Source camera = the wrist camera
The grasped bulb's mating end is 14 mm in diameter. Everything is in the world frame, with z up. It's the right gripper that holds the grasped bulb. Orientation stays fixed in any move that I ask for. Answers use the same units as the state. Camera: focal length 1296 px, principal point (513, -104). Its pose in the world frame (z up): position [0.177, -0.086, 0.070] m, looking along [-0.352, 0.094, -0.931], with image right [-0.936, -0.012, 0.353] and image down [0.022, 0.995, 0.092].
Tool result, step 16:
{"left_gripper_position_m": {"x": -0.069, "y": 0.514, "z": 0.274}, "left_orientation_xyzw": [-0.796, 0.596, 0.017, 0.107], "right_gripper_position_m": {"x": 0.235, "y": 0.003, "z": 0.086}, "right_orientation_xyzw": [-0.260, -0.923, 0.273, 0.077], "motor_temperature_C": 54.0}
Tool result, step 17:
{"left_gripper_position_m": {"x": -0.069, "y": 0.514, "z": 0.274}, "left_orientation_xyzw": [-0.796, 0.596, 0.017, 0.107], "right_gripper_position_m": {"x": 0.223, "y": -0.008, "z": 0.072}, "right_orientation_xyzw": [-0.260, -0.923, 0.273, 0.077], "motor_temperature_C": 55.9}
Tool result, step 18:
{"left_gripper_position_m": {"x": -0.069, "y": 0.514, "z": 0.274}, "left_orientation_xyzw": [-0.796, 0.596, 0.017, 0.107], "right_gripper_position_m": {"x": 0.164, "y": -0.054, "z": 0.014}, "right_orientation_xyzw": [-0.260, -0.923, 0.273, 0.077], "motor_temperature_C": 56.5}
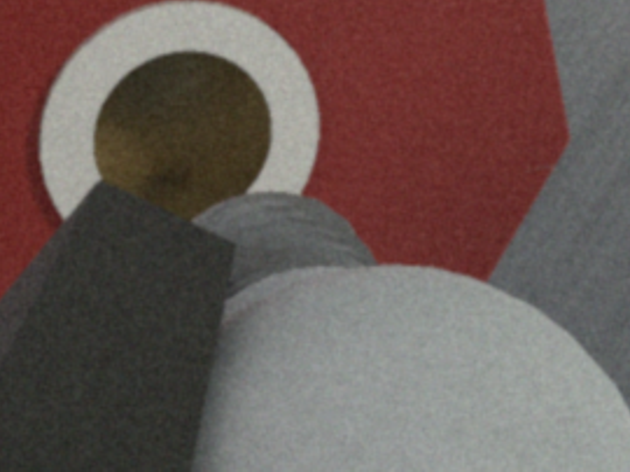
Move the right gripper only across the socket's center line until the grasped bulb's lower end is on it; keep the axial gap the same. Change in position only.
{"x": 0.000, "y": 0.000, "z": 0.000}

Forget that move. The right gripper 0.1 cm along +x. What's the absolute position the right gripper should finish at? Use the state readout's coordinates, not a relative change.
{"x": 0.165, "y": -0.054, "z": 0.014}
